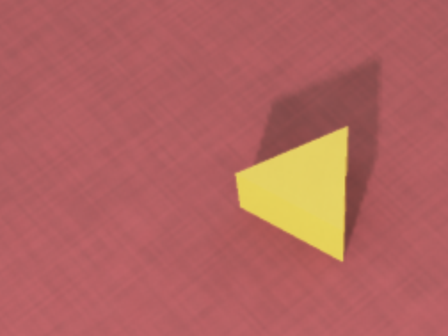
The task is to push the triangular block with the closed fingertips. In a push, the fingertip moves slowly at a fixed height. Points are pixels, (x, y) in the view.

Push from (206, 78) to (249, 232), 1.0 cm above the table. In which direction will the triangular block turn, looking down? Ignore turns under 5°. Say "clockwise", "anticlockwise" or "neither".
anticlockwise
